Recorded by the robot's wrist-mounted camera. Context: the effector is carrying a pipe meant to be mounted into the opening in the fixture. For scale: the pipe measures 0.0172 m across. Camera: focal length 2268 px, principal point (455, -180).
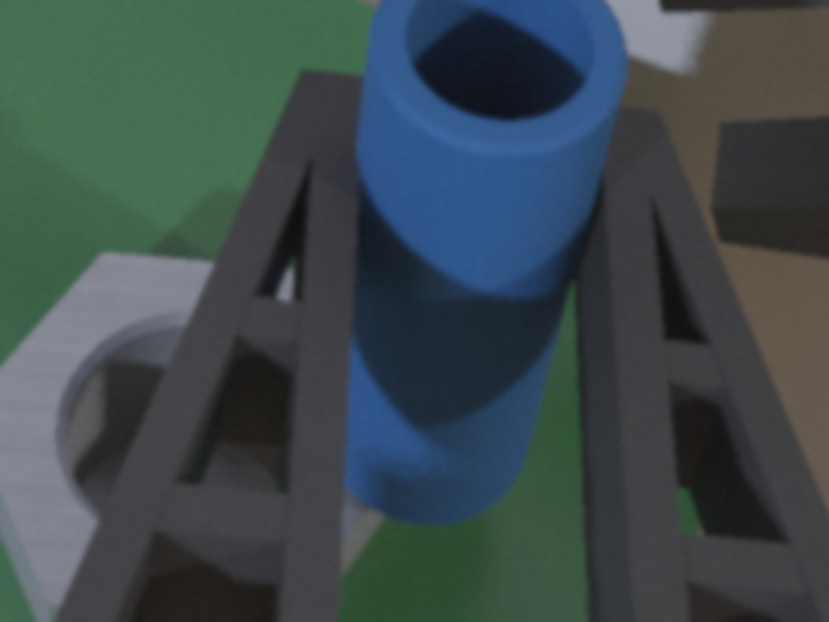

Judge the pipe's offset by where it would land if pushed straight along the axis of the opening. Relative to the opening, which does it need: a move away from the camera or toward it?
toward
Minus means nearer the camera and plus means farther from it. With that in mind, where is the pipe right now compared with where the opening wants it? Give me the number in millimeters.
+2.6 mm
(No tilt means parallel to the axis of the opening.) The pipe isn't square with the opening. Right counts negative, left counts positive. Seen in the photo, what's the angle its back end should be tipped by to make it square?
-2°
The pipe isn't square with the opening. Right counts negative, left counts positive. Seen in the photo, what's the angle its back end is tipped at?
2°
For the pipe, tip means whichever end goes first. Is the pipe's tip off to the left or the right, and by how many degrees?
The right, 2°
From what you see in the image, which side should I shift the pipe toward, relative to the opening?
The left
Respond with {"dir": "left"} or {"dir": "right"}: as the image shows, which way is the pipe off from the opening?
{"dir": "right"}
